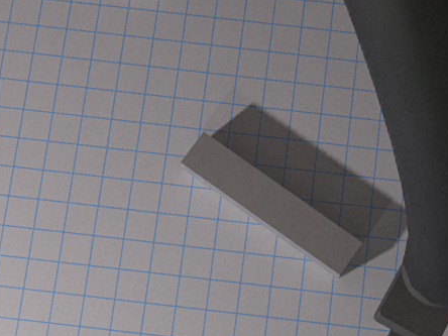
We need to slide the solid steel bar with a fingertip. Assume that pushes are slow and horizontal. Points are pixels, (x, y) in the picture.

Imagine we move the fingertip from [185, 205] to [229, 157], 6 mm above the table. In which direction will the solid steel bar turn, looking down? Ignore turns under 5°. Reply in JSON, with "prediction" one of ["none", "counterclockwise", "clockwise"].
{"prediction": "clockwise"}
